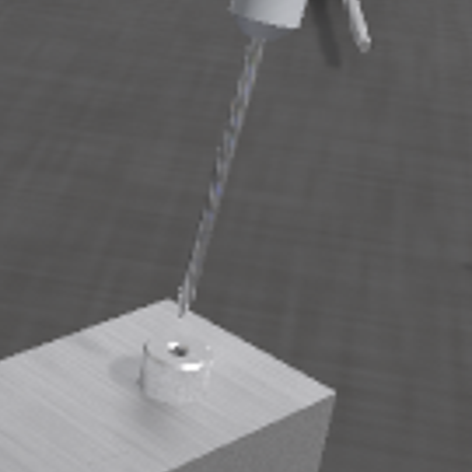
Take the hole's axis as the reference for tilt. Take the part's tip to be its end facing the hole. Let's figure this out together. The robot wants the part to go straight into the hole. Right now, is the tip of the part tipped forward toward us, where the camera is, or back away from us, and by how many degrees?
Forward toward us, 9 degrees.
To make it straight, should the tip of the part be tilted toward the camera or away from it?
The tip should be tilted 9° away from the camera.
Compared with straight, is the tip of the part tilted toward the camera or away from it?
The tip is tilted 9° toward the camera.
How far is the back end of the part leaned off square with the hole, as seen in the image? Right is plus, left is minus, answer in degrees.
7°
